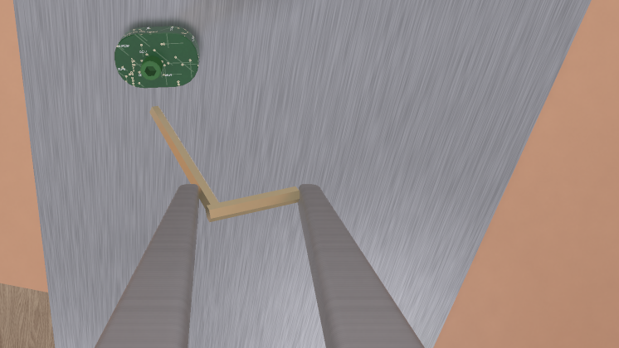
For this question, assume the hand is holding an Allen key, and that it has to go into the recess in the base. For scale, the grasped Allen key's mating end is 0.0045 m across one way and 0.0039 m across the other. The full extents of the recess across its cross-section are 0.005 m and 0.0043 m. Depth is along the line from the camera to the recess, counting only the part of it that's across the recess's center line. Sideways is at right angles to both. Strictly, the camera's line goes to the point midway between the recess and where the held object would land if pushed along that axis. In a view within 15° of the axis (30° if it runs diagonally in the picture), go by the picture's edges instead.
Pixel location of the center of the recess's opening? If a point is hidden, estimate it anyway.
(150, 71)
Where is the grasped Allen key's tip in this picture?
(155, 110)
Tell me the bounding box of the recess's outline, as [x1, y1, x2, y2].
[144, 66, 156, 76]
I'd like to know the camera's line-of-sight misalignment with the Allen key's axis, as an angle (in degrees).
27.1
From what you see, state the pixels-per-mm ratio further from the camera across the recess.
2.2
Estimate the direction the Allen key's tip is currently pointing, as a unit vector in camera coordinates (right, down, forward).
[-0.35, -0.47, 0.81]
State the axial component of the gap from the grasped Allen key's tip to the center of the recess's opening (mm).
31
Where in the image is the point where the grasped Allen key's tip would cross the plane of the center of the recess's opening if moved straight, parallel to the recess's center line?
(165, 76)
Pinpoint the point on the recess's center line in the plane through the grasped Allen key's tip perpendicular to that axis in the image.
(137, 104)
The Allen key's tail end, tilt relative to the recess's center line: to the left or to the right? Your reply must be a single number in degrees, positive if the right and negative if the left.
19.6
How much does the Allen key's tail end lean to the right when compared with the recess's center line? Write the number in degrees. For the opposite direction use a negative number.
19.6
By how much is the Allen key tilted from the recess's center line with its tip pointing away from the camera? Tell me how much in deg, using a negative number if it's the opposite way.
10.2
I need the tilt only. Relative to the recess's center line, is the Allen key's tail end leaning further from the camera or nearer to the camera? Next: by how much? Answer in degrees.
10.2° nearer
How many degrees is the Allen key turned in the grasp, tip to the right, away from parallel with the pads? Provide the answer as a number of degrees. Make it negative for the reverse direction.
-20.3
